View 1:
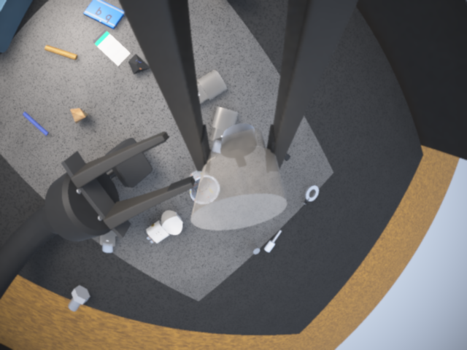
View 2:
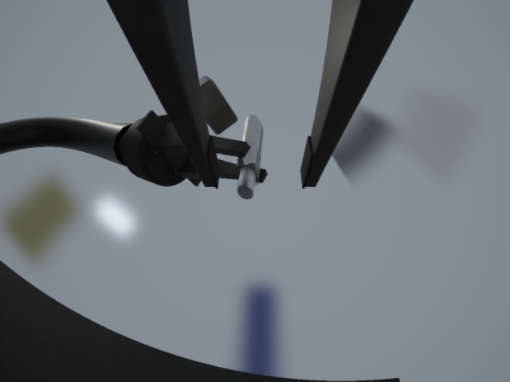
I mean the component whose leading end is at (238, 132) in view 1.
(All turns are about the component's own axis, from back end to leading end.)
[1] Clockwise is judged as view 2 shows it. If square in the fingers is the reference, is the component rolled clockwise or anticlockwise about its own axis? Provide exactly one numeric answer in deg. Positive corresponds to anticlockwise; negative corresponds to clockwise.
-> -18
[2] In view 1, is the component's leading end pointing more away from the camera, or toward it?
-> away
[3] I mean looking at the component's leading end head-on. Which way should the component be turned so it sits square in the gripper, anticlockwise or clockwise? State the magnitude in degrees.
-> anticlockwise, 18°
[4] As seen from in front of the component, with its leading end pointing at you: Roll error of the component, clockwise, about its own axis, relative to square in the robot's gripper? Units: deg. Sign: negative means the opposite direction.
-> 18
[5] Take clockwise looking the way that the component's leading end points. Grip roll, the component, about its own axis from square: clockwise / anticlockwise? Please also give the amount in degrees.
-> anticlockwise, 18°
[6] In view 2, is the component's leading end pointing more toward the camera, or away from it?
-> toward
